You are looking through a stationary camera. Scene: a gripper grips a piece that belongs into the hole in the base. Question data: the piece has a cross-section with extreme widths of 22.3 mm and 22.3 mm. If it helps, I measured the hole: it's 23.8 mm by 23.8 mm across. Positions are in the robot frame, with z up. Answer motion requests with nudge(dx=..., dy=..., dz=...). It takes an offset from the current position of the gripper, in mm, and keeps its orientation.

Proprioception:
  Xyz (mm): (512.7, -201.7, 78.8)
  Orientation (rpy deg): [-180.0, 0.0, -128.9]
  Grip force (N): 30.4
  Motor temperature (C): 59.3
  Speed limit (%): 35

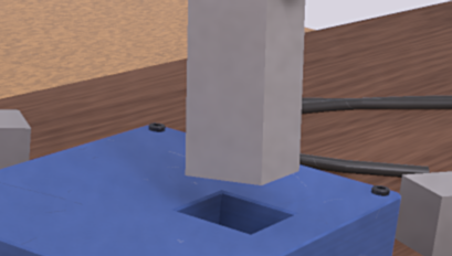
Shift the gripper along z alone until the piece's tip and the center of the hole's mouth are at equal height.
nudge(dx=0.0, dy=0.0, dz=-11.6)

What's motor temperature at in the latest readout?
59.3 C
